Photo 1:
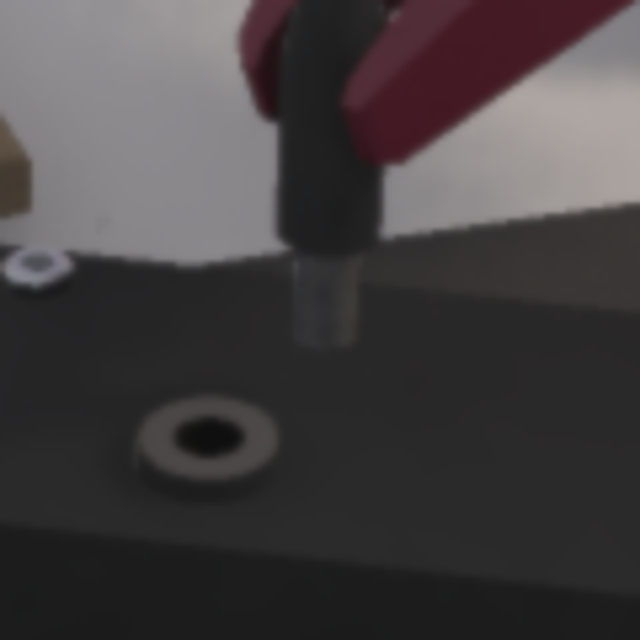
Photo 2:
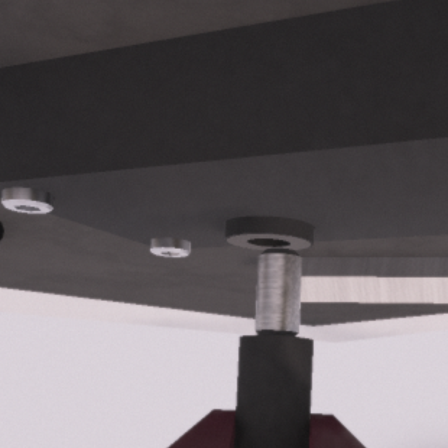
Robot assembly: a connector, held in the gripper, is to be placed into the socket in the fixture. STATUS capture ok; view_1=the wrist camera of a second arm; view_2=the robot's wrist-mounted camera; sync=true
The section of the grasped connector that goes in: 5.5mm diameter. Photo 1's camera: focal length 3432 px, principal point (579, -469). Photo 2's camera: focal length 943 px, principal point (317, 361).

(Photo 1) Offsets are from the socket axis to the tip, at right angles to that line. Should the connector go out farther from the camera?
No

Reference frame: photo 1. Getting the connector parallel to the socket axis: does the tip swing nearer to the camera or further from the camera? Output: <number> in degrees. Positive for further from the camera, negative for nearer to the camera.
0

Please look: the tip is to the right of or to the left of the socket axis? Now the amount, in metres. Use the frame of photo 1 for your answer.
Right, 0.009 m

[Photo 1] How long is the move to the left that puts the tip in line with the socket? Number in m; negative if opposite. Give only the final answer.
0.009
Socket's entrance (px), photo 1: (208, 437)
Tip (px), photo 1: (323, 341)
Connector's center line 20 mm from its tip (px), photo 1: (332, 136)
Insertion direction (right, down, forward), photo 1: [-0.07, 0.94, 0.33]
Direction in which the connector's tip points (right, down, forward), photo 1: [-0.07, 0.94, 0.33]
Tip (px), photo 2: (280, 250)
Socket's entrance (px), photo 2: (268, 242)
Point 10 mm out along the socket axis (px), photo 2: (265, 314)
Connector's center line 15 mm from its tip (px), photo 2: (275, 371)
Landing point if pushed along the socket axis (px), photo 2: (281, 222)
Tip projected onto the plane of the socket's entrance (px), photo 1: (321, 377)
